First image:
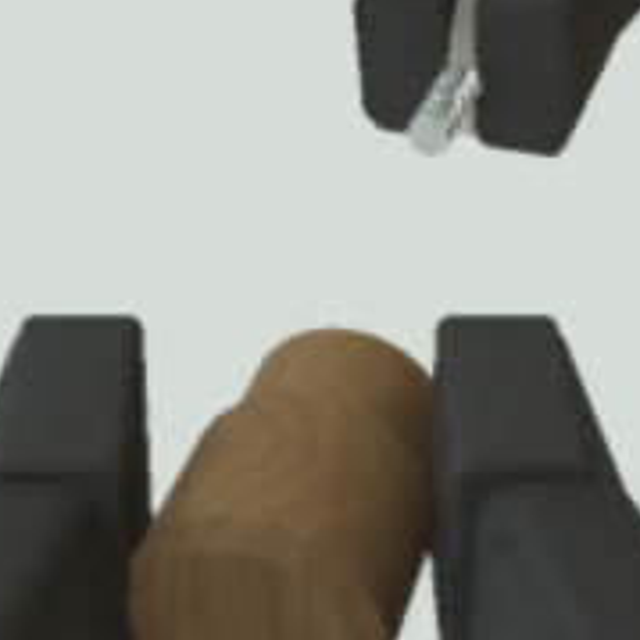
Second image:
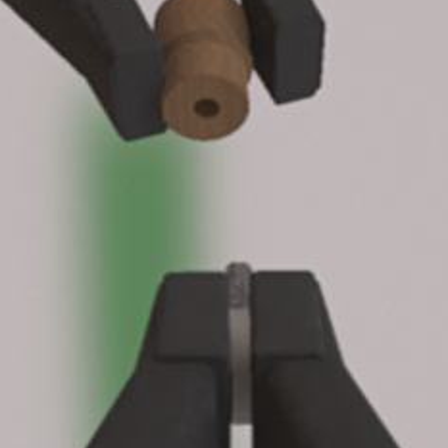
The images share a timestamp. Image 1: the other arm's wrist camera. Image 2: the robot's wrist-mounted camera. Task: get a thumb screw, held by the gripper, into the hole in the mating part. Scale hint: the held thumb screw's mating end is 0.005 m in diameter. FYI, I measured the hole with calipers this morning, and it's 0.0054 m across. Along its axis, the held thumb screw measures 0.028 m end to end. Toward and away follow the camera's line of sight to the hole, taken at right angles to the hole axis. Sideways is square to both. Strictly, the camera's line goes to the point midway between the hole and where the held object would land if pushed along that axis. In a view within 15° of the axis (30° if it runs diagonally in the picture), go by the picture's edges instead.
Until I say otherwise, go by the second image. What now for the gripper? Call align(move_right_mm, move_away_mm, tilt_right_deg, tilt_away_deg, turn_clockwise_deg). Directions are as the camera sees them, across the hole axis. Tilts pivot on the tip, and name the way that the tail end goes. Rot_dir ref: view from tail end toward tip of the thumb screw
align(-4.0, 3.8, 3, 3, 0)
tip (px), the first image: [427, 138]
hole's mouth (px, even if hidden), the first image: [350, 413]
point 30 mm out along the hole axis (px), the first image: [424, 251]
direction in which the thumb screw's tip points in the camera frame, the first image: [-0.34, 0.52, -0.79]
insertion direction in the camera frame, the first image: [-0.28, 0.48, -0.83]
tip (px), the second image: [238, 269]
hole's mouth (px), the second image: [205, 109]
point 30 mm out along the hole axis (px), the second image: [212, 212]
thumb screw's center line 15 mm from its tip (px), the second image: [239, 336]
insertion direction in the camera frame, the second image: [-0.09, -0.73, 0.68]
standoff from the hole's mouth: 47.7 mm
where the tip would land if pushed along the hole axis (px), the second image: [223, 94]
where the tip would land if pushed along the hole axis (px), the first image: [310, 370]
